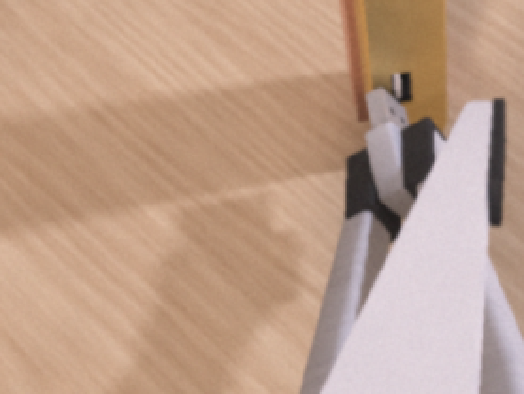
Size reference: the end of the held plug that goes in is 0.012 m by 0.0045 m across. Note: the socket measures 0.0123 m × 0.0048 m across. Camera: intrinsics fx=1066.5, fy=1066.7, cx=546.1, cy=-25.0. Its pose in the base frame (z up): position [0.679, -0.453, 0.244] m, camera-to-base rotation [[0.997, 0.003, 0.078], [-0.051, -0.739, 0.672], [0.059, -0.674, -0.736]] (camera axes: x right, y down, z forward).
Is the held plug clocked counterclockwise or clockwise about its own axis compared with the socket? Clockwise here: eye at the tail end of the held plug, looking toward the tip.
counterclockwise

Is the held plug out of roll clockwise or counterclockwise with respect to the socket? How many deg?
counterclockwise, 27°

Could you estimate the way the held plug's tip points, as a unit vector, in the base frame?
[-0.24, 0.97, -0.01]

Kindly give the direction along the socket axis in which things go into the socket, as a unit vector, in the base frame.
[-0.24, 0.97, 0.00]

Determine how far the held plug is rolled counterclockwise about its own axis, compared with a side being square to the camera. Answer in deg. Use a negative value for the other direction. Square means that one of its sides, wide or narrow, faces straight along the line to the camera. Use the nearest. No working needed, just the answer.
22

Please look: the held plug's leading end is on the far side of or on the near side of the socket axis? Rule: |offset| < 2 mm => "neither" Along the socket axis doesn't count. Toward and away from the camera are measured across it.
neither

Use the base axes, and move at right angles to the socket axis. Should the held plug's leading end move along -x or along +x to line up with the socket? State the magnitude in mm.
+x, 4.5 mm

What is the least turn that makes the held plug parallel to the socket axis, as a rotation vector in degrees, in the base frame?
[1, 0, 0]

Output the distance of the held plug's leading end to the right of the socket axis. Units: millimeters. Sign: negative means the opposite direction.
-4.7

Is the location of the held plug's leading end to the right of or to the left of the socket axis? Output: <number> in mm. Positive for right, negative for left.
-4.7

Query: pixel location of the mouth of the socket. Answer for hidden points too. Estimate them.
[402, 88]

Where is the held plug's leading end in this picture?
[385, 101]

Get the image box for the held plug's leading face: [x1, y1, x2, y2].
[364, 86, 405, 116]

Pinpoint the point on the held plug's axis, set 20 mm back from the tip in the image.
[401, 169]

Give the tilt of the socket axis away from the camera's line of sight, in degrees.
54°

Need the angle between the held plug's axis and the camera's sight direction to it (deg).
54°

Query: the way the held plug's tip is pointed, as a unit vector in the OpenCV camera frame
[-0.28, -0.71, 0.64]

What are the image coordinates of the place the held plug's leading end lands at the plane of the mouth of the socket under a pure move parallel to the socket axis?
[383, 95]

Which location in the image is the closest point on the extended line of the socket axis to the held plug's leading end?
[403, 94]
